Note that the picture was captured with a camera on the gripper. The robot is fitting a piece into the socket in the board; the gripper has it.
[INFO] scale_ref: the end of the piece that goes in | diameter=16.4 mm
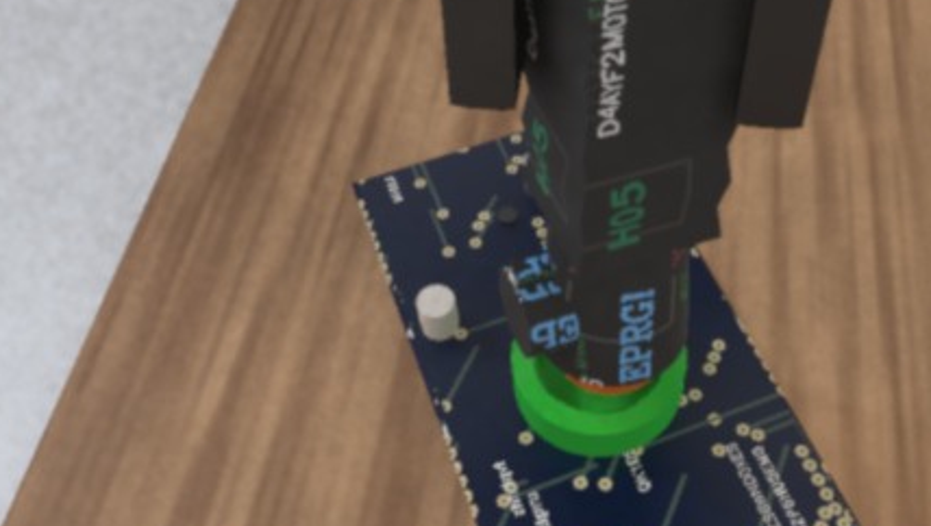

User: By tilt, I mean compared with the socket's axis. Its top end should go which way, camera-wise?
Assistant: Toward the camera.
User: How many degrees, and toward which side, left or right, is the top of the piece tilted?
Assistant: 1.5 degrees, right
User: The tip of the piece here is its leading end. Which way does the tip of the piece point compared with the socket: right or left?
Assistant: Left
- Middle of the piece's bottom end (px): [608, 351]
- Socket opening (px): [598, 354]
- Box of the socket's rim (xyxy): [537, 302, 660, 409]
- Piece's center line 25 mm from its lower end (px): [617, 236]
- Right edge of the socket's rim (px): [660, 355]
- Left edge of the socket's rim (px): [537, 352]
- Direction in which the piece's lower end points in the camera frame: [-0.03, 0.69, 0.73]
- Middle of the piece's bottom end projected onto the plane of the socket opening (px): [608, 359]
